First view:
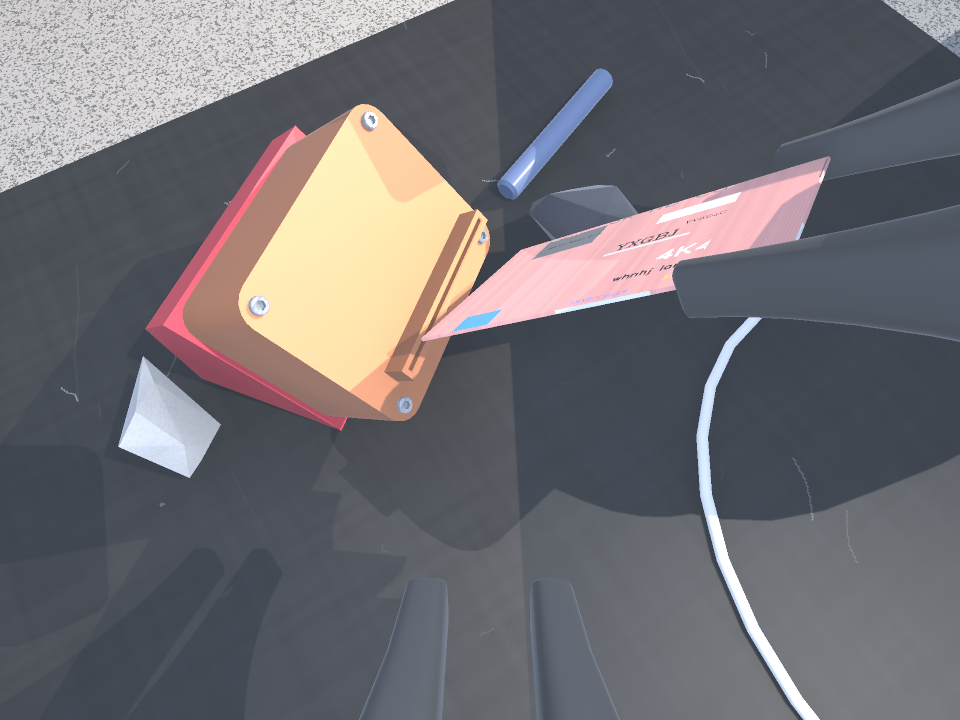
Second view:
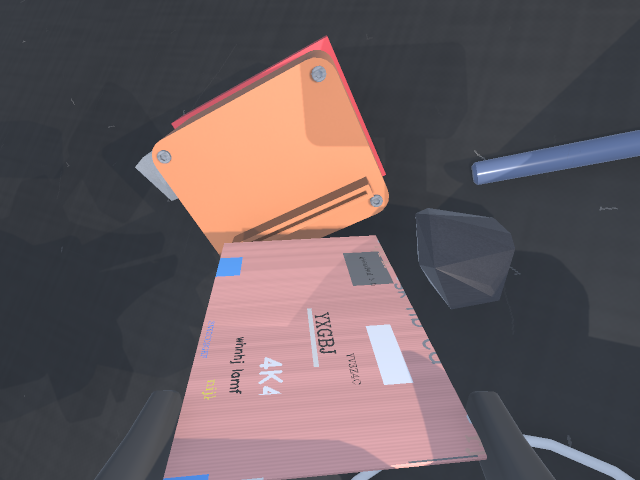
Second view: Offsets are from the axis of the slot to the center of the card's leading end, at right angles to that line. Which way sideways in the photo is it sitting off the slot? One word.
right

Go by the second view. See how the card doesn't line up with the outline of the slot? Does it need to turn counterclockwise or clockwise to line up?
counterclockwise

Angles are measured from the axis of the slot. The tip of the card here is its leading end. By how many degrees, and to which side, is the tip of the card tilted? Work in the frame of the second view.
5° to the left

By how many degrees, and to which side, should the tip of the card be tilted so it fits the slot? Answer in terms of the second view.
5° to the right

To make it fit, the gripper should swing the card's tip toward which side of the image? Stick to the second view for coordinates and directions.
Right

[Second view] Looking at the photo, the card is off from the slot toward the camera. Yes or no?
No

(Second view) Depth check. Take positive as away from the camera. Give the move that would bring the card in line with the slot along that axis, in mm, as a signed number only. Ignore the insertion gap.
-1.8

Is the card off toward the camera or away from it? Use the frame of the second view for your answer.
away

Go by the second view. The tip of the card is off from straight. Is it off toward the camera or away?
away

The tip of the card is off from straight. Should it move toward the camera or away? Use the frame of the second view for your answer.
toward

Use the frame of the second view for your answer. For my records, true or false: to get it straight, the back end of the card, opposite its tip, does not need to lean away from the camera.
False
